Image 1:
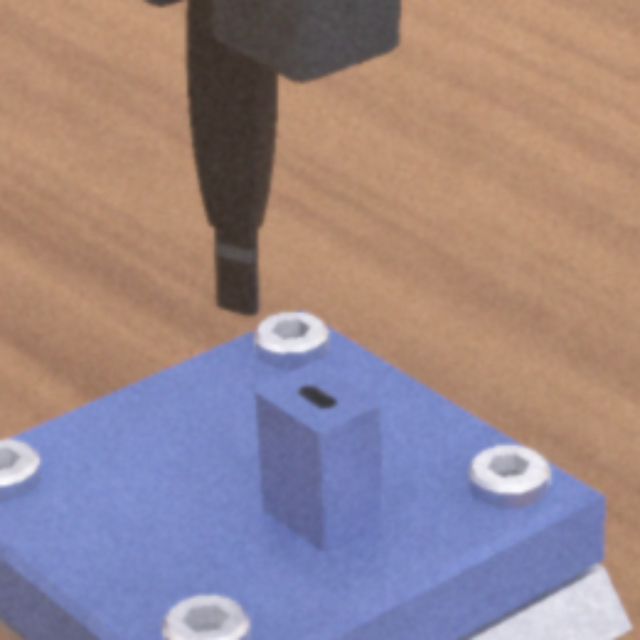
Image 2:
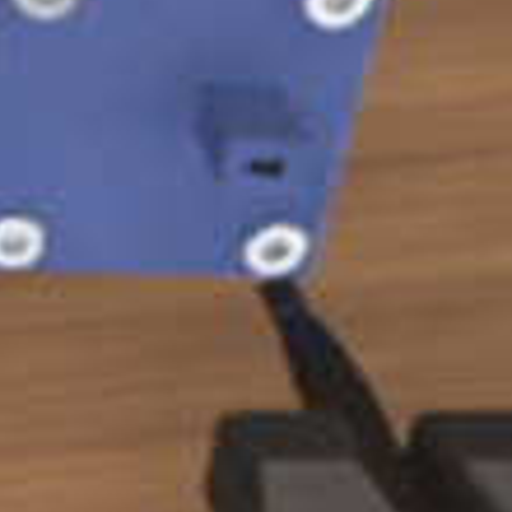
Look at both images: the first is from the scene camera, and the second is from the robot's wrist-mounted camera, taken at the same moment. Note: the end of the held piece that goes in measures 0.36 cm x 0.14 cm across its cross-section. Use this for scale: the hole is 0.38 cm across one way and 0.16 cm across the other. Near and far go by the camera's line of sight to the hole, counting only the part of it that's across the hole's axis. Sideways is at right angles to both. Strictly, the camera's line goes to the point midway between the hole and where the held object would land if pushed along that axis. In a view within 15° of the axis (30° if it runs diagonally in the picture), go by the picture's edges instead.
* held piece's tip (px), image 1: x=237, y=308
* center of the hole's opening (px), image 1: x=317, y=396
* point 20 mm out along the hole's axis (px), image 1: x=305, y=167
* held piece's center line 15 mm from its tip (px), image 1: x=233, y=126
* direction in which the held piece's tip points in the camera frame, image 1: [0.00, 0.83, 0.56]
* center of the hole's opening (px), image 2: x=266, y=168
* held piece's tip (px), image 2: x=274, y=283
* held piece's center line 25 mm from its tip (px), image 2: x=368, y=463
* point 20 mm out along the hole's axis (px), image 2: x=327, y=292
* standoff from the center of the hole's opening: 10.2 mm
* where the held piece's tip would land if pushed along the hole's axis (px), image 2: x=246, y=221
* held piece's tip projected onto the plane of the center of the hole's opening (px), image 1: x=245, y=423

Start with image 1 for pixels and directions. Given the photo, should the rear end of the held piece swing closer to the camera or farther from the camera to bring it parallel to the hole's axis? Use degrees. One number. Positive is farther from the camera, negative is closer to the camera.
0

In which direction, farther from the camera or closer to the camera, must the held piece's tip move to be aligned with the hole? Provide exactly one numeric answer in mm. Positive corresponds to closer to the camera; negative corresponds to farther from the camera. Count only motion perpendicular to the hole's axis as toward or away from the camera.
-3.2

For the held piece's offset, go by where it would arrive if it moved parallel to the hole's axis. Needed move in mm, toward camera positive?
-3.2 mm

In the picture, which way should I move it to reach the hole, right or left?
right

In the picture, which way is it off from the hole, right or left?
left

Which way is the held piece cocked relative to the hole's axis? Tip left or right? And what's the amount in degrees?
left, 2°

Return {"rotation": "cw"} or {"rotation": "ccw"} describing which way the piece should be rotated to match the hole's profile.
{"rotation": "cw"}

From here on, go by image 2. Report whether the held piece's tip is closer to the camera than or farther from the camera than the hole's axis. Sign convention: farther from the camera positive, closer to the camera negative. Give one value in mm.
5.1

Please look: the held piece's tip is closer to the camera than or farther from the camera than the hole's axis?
farther
